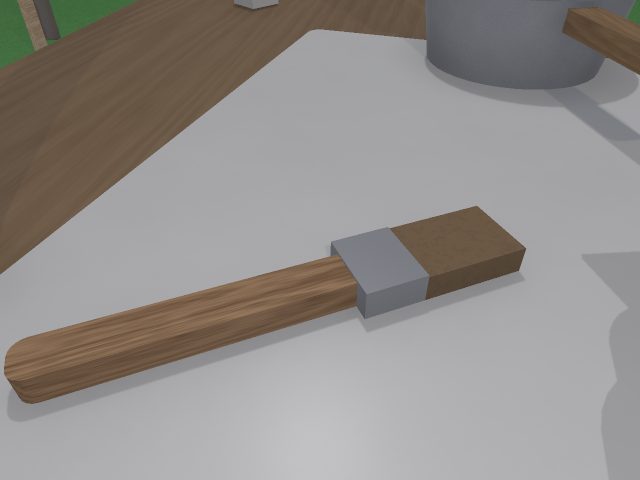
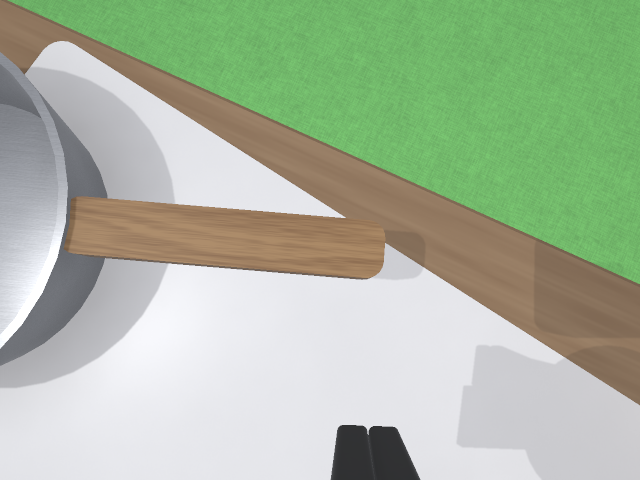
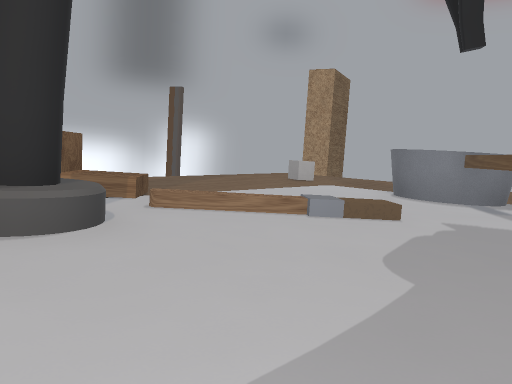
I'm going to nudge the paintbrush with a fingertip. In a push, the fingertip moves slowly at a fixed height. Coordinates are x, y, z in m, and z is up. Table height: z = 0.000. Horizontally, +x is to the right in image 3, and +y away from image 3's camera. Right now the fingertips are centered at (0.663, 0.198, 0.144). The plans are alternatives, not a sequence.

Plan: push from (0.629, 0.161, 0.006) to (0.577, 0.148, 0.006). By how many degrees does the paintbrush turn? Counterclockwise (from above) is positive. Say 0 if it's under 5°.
0

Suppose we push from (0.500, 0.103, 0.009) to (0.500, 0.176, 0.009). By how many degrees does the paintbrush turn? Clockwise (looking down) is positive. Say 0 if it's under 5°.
28

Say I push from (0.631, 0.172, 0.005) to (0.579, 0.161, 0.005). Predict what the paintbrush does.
It slides along with almost no turn.

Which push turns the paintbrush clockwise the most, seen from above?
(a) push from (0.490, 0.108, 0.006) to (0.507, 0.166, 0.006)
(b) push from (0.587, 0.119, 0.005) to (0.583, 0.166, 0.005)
(a)

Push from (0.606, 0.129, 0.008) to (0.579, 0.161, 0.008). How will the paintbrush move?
It slides, and turns counterclockwise by about 15° (seen from above).

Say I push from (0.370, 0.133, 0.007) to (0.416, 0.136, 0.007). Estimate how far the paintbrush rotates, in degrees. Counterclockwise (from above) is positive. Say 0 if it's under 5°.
0
